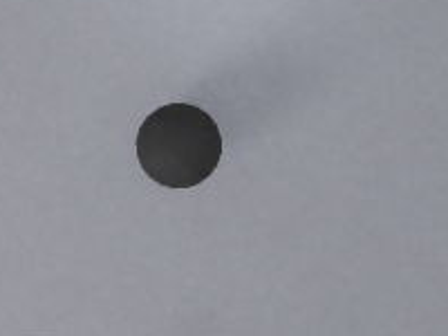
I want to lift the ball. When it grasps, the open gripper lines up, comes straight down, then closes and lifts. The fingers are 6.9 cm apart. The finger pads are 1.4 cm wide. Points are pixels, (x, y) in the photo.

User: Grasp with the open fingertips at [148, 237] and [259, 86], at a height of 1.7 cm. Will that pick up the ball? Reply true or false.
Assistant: true
